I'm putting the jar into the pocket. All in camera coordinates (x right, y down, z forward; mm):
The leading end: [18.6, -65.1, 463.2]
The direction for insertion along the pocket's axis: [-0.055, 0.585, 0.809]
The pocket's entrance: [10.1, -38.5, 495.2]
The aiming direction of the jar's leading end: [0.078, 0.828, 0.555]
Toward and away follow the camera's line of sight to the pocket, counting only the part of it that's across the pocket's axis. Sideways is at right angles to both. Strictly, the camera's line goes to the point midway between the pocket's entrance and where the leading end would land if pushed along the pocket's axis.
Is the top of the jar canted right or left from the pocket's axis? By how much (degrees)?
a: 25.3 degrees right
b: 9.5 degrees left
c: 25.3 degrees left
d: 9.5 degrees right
b
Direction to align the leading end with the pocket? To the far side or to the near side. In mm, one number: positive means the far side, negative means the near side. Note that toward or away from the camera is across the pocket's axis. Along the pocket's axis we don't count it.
-3
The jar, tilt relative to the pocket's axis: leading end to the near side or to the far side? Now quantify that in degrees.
near side, 19.6 degrees
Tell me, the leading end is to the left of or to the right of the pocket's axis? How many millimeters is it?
right, 6 mm
